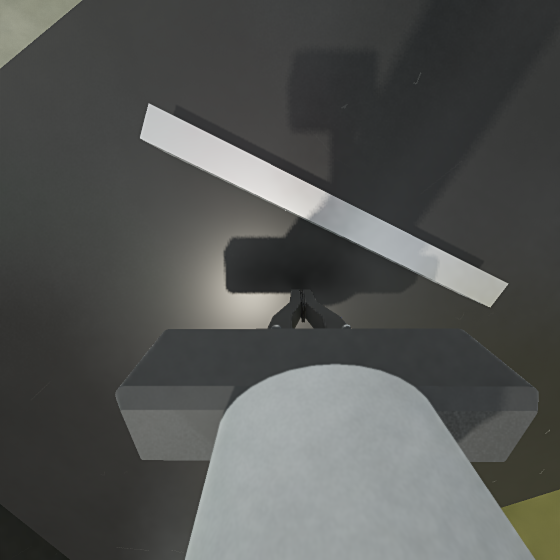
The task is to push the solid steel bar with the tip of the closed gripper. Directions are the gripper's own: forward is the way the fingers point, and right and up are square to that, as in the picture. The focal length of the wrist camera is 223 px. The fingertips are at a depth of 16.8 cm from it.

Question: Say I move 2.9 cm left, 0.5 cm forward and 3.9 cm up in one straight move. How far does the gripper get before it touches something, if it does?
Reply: All the way

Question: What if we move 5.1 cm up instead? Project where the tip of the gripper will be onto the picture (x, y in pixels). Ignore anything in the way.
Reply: [303, 228]
